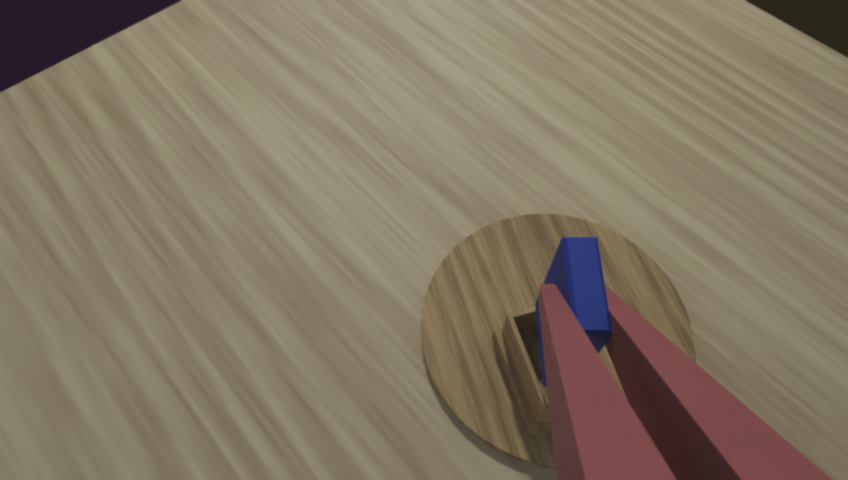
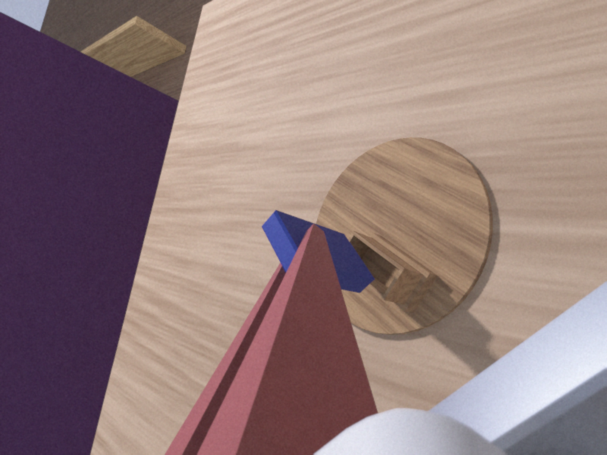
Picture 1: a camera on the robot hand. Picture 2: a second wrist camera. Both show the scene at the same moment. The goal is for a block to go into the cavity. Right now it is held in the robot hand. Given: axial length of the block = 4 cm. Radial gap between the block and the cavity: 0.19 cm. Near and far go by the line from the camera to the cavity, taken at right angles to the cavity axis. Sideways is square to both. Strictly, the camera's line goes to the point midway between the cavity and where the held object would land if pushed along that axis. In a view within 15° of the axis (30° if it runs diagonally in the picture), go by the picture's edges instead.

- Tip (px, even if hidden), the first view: (552, 345)
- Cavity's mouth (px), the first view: (548, 353)
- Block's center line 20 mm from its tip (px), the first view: (567, 317)
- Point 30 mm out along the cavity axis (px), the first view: (568, 310)
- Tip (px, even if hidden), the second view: (353, 262)
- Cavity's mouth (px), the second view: (367, 263)
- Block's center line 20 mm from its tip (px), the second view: (320, 253)
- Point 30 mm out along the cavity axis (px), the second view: (319, 249)
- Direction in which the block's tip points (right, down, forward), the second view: [0.65, 0.22, 0.72]
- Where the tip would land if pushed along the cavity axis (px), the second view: (368, 267)
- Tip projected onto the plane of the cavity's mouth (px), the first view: (546, 358)
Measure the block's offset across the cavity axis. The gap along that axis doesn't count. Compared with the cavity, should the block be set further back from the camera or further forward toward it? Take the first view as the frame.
Further back
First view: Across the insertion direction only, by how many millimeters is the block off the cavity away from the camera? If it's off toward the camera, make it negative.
-2 mm
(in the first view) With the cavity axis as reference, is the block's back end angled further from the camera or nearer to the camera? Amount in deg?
1° nearer
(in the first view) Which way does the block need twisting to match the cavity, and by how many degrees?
Counterclockwise, 16°
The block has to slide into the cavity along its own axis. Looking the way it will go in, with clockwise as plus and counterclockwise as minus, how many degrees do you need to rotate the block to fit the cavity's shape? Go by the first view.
-16°
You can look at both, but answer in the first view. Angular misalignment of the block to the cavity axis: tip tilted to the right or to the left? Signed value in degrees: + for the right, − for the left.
-1
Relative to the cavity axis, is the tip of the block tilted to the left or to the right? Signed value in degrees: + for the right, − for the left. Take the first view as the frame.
-1
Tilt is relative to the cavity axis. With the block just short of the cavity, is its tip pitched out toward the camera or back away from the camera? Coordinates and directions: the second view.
Back away from the camera
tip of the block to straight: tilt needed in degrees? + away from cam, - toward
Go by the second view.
-2°
